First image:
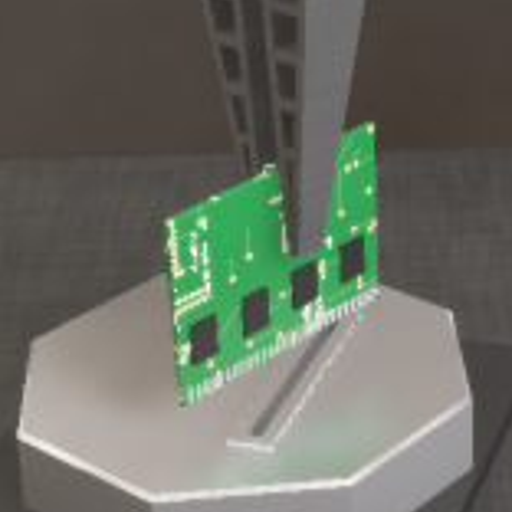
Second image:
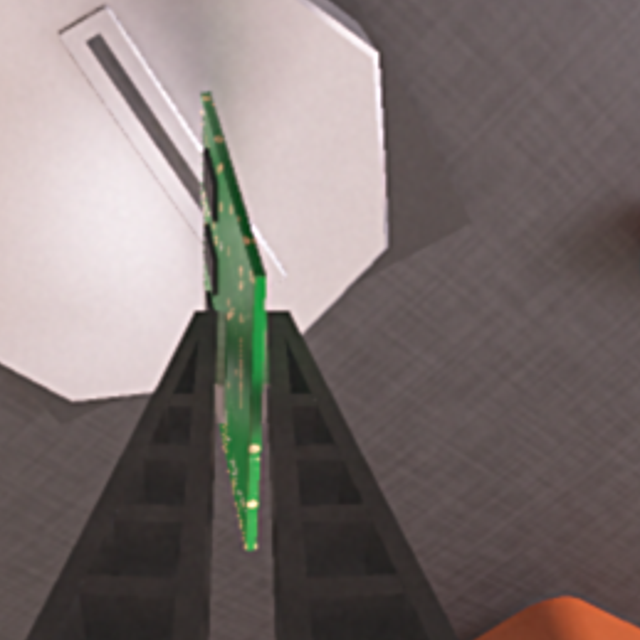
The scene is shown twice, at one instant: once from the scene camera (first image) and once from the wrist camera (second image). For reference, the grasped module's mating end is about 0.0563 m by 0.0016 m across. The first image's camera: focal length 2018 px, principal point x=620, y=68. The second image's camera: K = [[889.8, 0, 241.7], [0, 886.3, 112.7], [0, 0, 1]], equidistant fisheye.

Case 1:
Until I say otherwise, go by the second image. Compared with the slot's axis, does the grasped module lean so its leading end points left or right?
left

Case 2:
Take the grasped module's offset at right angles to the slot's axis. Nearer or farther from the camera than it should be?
farther

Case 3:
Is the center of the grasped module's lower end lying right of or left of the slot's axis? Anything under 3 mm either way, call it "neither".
right

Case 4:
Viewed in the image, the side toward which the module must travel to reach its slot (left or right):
Left

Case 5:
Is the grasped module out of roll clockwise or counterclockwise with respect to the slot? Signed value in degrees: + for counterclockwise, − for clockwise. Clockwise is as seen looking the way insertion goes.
-30

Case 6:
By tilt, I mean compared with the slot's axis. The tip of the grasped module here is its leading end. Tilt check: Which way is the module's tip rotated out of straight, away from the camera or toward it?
The tip is rotated 5° toward the camera.

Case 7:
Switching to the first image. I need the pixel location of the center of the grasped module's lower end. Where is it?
x=282, y=349

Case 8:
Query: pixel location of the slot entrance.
x=300, y=368

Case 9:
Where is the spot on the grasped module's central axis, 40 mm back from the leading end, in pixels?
x=274, y=199

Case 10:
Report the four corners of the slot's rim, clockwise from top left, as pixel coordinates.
x=335, y=307, x=347, y=309, x=261, y=436, x=247, y=434

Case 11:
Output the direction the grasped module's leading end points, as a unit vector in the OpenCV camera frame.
[-0.04, 0.87, 0.49]

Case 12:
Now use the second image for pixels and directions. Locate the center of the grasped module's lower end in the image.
x=206, y=234

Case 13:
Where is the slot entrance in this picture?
x=179, y=166

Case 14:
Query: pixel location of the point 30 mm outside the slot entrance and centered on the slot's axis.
x=183, y=255

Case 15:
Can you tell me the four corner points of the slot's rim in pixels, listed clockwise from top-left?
x=84, y=41, x=99, y=32, x=263, y=273, x=249, y=281

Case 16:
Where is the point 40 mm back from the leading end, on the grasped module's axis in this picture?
x=245, y=398

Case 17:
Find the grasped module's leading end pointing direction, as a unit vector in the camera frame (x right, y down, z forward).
[-0.17, -0.47, 0.87]

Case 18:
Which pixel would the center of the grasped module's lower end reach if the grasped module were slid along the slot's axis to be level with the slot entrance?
x=204, y=205

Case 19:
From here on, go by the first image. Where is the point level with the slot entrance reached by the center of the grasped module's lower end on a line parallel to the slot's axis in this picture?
x=284, y=389
